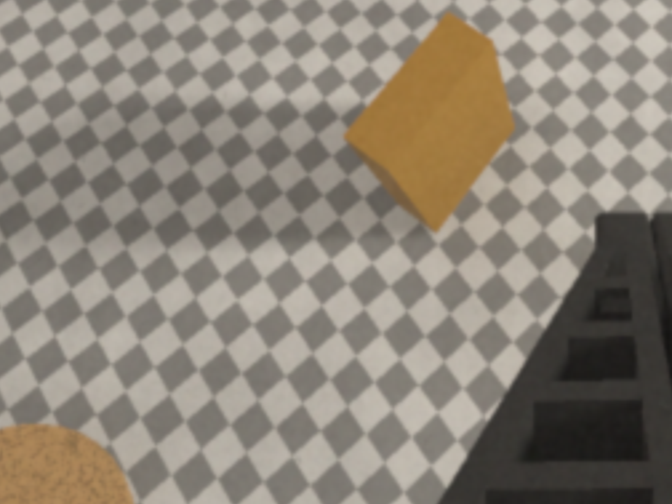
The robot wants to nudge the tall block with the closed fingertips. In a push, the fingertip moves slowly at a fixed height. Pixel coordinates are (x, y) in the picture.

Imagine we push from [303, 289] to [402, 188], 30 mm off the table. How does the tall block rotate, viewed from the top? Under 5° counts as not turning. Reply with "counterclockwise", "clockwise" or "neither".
neither
